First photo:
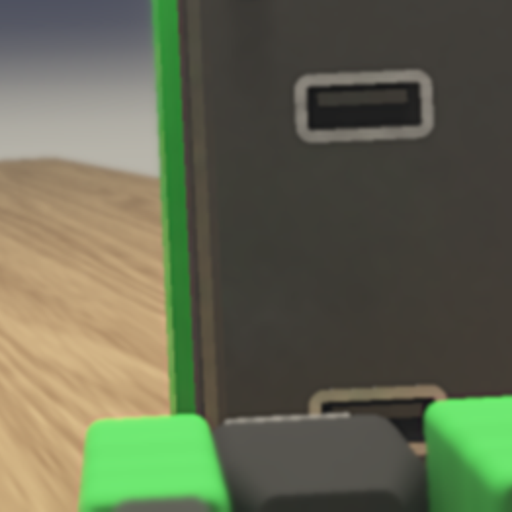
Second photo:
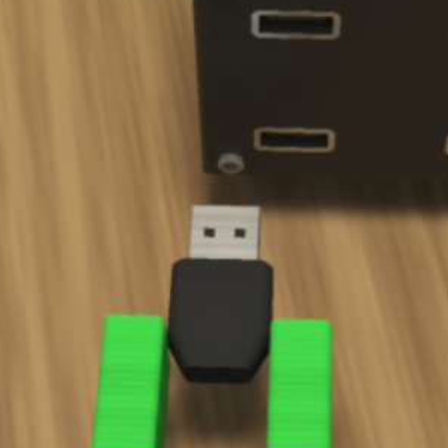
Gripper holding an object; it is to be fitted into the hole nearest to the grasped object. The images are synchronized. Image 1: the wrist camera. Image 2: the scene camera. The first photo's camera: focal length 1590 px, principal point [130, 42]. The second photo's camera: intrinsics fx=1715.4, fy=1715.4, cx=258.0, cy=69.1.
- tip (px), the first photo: [288, 439]
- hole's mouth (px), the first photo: [379, 421]
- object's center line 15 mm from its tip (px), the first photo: [306, 478]
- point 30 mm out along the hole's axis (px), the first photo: [434, 494]
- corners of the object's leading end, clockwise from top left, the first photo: [224, 419], [349, 413], [351, 460], [227, 466]
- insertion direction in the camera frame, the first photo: [-0.01, 0.03, 1.00]
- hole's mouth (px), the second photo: [294, 139]
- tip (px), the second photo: [226, 211]
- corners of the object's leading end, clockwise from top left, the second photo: [191, 204], [260, 205], [260, 219], [192, 218]
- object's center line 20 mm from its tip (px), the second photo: [220, 312]
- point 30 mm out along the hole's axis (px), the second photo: [289, 284]
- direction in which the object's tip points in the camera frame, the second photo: [0.04, -0.80, 0.60]
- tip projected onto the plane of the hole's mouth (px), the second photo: [231, 130]
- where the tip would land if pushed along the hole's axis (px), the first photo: [271, 403]
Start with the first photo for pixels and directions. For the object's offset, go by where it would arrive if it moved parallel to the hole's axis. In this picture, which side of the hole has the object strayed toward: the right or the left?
It has strayed toward the left.
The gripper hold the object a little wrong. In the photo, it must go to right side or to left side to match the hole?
Right side
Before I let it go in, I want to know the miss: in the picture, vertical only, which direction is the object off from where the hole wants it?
Up
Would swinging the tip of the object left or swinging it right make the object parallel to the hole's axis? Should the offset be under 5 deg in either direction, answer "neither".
neither
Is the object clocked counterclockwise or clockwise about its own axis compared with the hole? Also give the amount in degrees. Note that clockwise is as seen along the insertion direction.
0 deg
